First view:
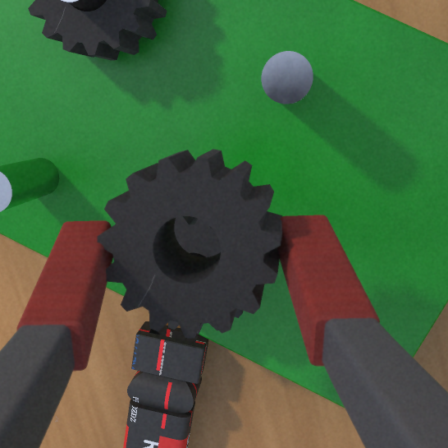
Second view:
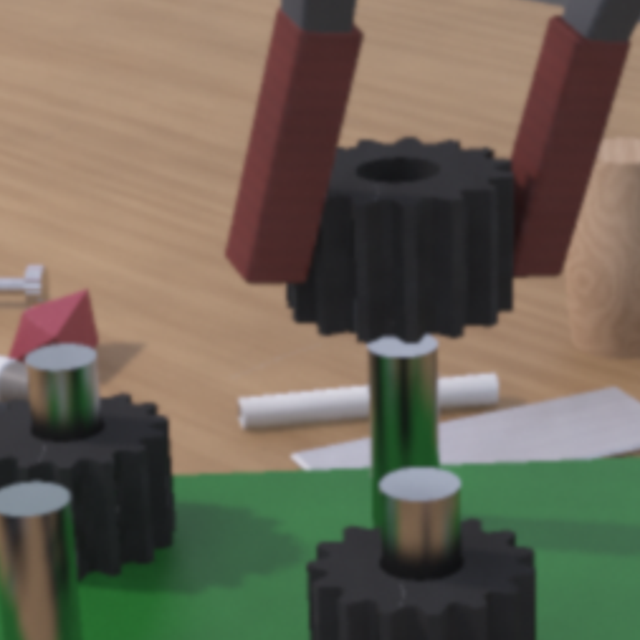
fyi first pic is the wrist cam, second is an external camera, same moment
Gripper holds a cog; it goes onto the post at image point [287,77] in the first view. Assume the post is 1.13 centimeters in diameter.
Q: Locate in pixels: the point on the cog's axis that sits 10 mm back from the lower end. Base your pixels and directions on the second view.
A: x=399, y=237
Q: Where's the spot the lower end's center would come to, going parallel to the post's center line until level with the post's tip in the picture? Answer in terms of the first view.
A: x=215, y=212
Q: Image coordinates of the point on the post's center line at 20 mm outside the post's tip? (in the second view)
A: x=399, y=224
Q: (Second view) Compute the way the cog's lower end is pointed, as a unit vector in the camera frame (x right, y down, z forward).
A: [0.03, 0.90, 0.44]
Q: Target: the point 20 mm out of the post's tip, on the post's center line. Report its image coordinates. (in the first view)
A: x=285, y=73
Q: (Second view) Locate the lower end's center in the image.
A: x=400, y=303
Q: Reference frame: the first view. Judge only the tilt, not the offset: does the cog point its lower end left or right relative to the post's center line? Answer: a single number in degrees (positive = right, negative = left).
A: 0
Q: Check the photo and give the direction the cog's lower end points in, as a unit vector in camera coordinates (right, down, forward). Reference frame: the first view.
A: [0.18, -0.22, 0.96]
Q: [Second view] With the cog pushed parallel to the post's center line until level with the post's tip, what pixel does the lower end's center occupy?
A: x=403, y=428
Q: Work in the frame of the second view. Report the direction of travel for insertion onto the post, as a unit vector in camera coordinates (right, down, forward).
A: [0.03, 0.90, 0.44]
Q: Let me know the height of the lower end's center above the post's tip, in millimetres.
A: 19
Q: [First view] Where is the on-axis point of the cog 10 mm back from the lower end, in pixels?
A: x=195, y=238
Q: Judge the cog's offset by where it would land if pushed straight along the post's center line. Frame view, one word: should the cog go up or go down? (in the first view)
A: up
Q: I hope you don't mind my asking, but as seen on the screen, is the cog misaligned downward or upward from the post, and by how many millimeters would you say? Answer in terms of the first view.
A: Downward, 31 mm
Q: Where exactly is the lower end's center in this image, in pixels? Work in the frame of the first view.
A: x=203, y=228
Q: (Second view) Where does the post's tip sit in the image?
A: x=402, y=344
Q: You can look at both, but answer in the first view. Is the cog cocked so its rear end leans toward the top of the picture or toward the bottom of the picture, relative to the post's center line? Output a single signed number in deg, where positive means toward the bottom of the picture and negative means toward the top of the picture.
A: 0
